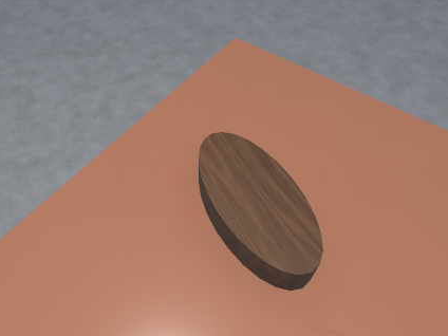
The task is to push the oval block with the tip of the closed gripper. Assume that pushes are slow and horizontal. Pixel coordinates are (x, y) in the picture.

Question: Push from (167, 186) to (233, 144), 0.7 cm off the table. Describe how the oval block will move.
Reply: It slides, and turns clockwise by about 35° (seen from above).

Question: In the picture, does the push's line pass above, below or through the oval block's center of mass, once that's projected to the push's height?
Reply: Above it
